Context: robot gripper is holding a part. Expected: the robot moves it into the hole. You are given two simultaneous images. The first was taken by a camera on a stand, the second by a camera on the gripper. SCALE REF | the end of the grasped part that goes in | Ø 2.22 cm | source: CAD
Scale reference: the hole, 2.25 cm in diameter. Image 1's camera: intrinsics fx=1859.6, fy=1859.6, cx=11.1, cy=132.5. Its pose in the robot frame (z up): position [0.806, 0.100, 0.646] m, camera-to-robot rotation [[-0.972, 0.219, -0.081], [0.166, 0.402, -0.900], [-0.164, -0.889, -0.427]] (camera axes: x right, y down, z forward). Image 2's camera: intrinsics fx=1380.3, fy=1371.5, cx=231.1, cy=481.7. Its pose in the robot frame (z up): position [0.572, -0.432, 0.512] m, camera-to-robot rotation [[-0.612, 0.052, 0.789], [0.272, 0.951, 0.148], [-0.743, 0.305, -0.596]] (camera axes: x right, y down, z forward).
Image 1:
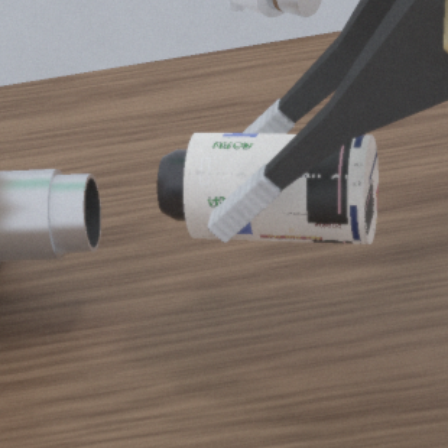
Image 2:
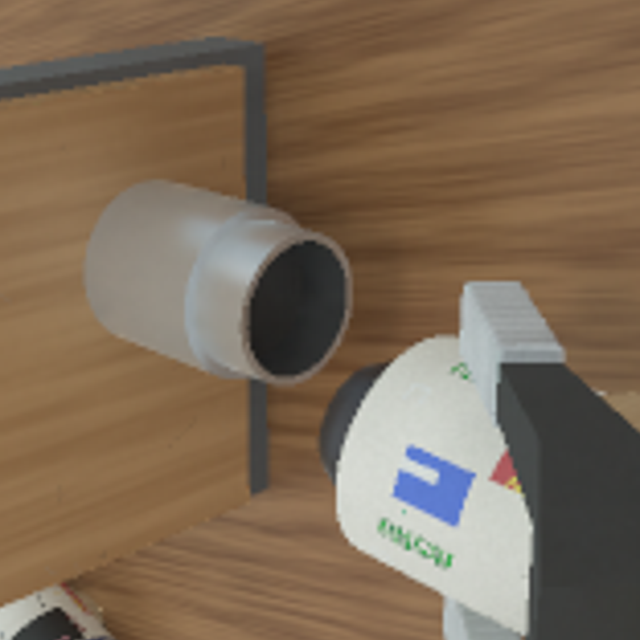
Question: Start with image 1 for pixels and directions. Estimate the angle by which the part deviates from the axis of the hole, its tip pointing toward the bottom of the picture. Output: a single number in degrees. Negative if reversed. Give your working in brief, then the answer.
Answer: Tip at (163, 184)
50 mm back along its center line: (325, 188)
If it were straight, that would be at (326, 177)
The difference has a component of 10.8 px toward the bottom of the picture
At about 3.31 px/mm, that's 10.8 / 3.31 = 3.3 mm
Its tail end leans asin(3.3 / 50) = 4° that way, so its tip points toward the top of the picture
Answer: -4
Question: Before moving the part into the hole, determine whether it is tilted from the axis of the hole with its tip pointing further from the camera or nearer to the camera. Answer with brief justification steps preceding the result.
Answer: If it were straight, the part would be seen about 79° from end-on
It's seen about 76° from end-on
Its tail end leans 79 - 76 = 3° nearer to the camera, so its tip points further from the camera
Answer: further
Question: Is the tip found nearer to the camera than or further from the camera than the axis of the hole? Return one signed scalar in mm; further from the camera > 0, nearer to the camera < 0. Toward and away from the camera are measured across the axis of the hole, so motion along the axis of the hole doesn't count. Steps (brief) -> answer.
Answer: Image 1: tip at (163, 184), hole at (92, 212)
Image 2: tip at (360, 422), hole at (298, 310)
Let g be the gap along the axis, d the offset away from image 1's camera, and s the offset downward in image 1
s ≈ -8.0 mm
In image 1 it looks 22.4 mm out along the axis: 0.97 g + 0.23 d = 22.4
In image 2 it looks 12.5 mm across the axis (down is positive): -1.0 d + 0.05 s = 12.5
Solving: g = 26.2 mm, d = -12.9 mm
Answer: -12.9
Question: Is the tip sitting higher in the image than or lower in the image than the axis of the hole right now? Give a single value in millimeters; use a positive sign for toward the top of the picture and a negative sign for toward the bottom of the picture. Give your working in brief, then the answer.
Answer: Tip at (163, 184), hole at (92, 212)
Gap along the axis ≈ 26.1 mm
Pushed straight in, it lands at (82, 188)
Its miss has a component of 25.2 px toward the top of the picture
Scale that way ≈ 3.15 px/mm
Offset = 25.2 / 3.15 = 8.0 mm
Answer: 8.0
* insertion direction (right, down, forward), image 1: [-0.96, 0.05, 0.27]
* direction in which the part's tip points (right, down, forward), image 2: [-0.69, -0.37, 0.62]
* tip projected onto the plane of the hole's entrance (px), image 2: (238, 374)
